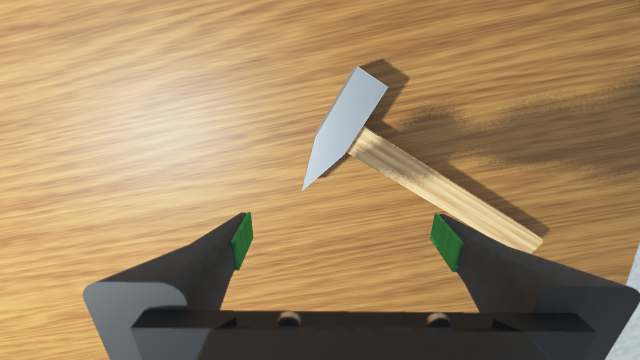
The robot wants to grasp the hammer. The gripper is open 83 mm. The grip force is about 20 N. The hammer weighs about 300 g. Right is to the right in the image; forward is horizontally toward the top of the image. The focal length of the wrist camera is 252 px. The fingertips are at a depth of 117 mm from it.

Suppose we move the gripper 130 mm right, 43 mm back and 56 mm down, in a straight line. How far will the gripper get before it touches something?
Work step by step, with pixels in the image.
Path of the gripper's tip: (342, 225) to (512, 235)
Height above the table: 83 mm to 27 mm
Nothing is in the way.
Answer: All the way
